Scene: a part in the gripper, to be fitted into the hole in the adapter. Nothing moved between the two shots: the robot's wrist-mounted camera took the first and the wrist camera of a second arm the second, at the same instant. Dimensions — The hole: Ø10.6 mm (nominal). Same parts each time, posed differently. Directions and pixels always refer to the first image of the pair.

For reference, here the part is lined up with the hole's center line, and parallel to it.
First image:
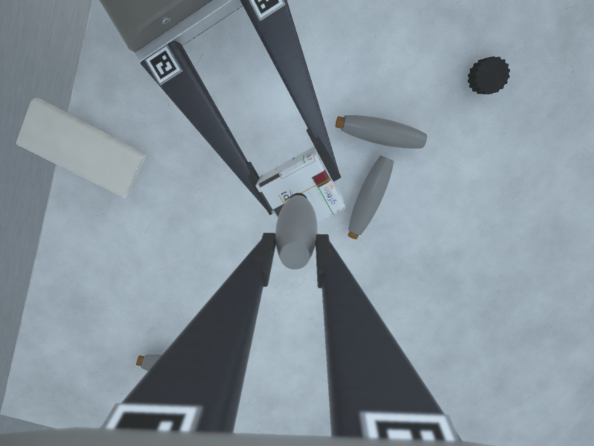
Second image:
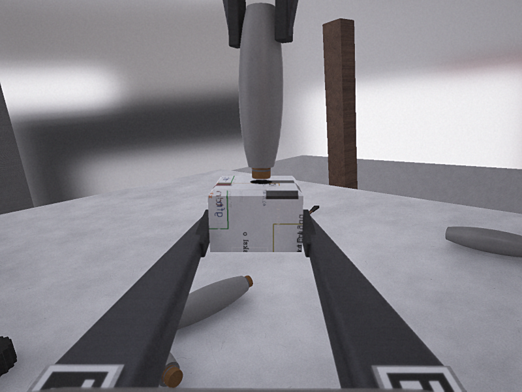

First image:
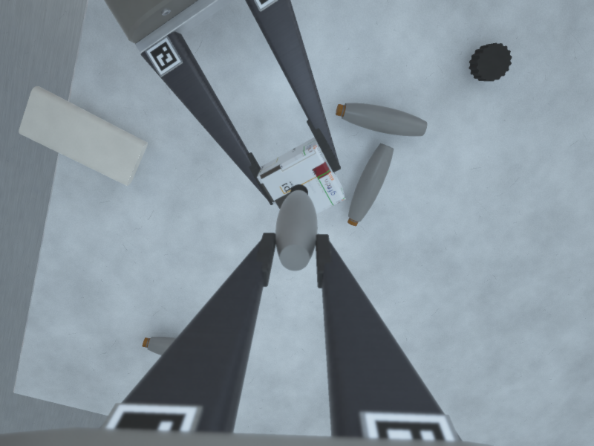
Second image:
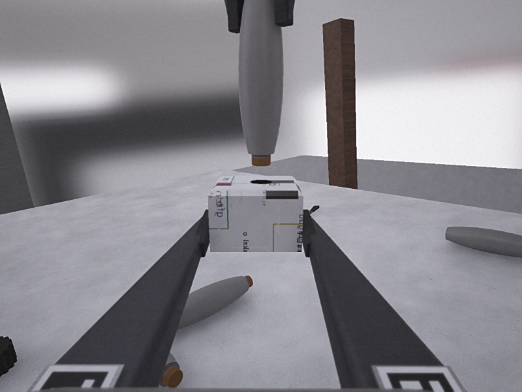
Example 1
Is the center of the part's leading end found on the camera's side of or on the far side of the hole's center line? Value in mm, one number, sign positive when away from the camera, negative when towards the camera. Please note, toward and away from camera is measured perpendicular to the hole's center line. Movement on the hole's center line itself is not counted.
0

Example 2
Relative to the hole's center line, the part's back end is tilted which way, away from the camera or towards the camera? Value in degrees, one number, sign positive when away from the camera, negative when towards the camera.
0.0

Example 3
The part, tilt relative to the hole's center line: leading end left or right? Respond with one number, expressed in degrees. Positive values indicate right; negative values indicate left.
0.1

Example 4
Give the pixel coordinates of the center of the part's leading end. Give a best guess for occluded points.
[298, 197]

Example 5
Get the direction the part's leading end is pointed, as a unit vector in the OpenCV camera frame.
[0.03, -0.40, 0.92]
